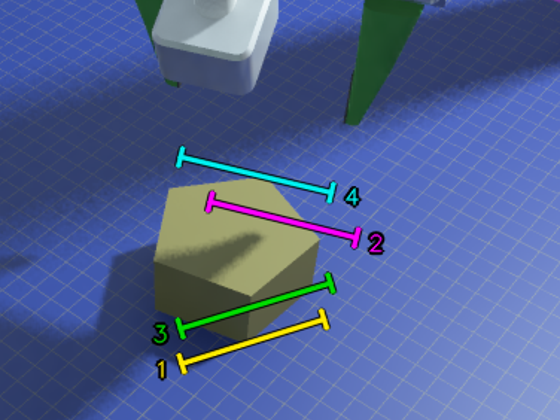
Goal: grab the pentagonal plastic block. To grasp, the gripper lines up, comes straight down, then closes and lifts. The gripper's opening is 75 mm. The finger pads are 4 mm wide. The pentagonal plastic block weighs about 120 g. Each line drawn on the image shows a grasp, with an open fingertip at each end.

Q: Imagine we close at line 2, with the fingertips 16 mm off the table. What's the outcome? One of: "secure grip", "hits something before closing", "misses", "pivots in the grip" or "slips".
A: slips
